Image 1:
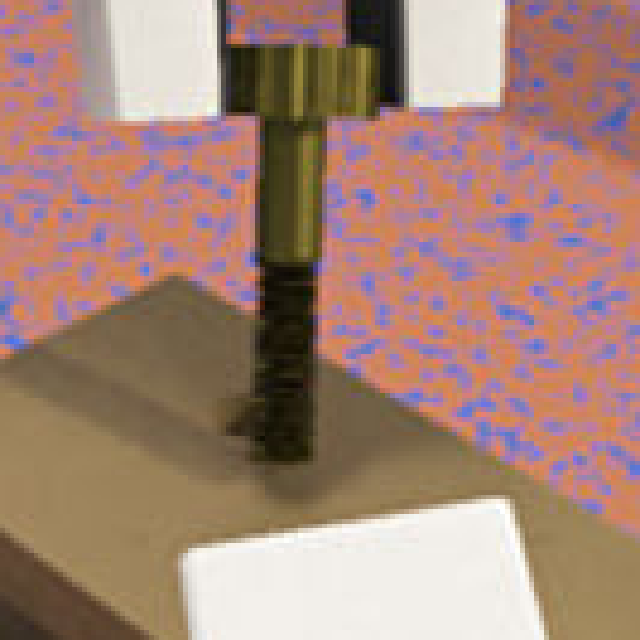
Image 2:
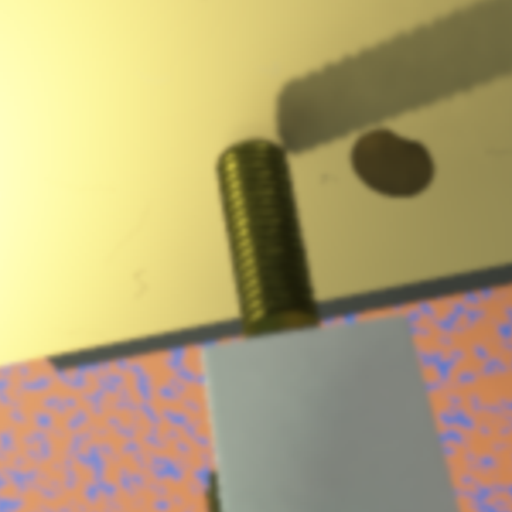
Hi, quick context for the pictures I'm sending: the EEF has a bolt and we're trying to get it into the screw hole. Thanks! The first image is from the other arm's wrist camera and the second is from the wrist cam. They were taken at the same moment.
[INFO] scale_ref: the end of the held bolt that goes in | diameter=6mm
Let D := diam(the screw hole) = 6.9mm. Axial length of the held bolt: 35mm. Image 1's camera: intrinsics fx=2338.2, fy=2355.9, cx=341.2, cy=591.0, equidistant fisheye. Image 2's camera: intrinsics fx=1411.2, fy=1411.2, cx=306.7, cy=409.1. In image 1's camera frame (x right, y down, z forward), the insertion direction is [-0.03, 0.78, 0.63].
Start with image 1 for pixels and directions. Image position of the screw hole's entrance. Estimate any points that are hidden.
(244, 415)
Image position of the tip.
(281, 462)
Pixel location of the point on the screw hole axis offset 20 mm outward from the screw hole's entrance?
(245, 219)
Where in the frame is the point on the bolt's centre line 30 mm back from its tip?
(293, 105)
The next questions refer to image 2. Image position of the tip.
(251, 162)
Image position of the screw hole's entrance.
(392, 164)
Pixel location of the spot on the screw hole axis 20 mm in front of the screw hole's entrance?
(319, 342)
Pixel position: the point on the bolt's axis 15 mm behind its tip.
(279, 313)
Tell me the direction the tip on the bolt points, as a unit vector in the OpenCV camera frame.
[-0.16, -0.83, 0.53]
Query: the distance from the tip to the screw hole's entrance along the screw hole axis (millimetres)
2.4 mm
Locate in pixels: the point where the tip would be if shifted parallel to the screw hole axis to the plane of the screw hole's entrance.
(261, 143)
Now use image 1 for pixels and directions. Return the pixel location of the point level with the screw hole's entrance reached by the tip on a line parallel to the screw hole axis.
(281, 486)
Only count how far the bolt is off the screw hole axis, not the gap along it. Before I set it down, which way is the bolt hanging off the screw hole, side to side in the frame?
Right
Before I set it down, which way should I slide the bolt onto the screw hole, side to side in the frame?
Left
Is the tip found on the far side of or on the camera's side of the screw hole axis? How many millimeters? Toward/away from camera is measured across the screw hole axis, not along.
Camera's side, 10.4 mm
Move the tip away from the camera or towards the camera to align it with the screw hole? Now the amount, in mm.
Away, 10.4 mm
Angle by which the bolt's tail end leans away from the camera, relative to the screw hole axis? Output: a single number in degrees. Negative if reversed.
27
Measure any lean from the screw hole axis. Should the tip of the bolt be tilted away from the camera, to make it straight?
Yes
